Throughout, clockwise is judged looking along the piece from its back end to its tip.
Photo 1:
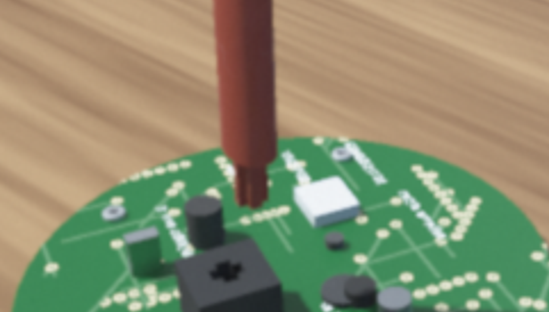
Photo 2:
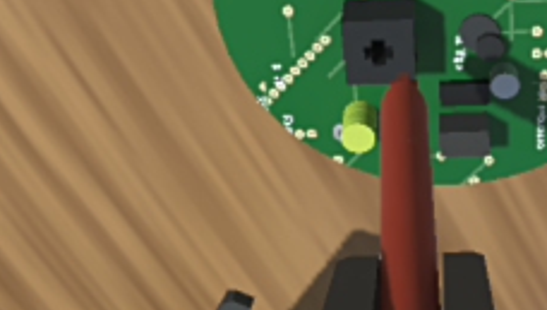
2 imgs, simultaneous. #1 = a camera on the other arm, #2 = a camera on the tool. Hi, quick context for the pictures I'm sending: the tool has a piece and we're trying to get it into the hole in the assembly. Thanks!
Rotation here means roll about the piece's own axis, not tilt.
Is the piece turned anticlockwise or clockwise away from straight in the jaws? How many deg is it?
0°
